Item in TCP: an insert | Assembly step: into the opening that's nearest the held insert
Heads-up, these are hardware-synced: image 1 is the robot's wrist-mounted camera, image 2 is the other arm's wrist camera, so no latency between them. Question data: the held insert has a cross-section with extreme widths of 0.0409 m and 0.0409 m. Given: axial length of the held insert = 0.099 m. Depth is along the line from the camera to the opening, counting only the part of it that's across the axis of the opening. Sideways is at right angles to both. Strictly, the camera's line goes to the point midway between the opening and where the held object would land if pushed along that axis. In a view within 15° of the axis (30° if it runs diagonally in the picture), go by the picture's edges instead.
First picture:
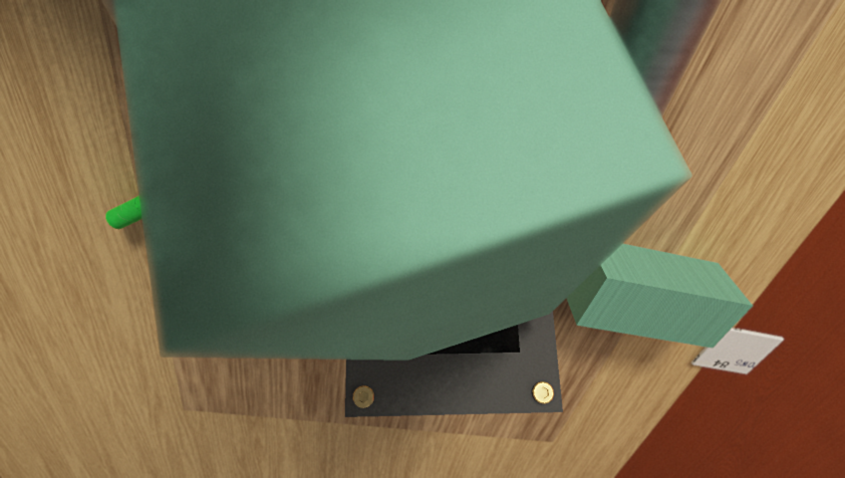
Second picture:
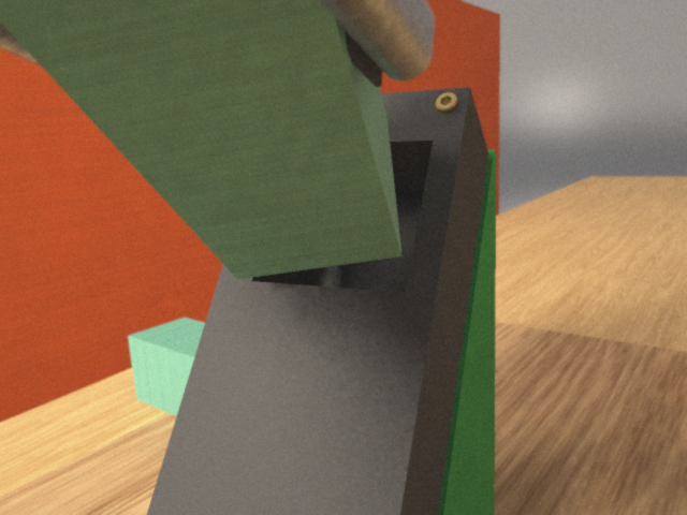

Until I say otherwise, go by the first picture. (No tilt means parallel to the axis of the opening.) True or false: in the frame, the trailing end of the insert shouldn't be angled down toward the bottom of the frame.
True

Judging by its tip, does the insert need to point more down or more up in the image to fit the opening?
down

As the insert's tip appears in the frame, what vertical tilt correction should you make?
Tip tilted down

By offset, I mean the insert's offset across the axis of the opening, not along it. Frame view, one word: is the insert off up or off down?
up

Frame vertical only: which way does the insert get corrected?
Toward the bottom

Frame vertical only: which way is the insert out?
Toward the top

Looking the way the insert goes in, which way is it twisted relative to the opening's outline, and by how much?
Counterclockwise, 16°

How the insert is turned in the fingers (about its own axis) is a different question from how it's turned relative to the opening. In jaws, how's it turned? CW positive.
-16°

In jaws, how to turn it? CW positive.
+16°

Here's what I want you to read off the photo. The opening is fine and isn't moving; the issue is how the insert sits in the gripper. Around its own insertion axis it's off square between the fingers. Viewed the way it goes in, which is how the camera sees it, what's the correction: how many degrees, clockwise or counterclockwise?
16 degrees clockwise

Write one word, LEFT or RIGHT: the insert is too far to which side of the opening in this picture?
RIGHT

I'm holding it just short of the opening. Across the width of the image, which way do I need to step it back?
To the left.

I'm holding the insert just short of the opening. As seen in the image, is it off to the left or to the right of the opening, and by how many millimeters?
To the right, 2.8 mm

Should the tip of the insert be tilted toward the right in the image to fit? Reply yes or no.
no
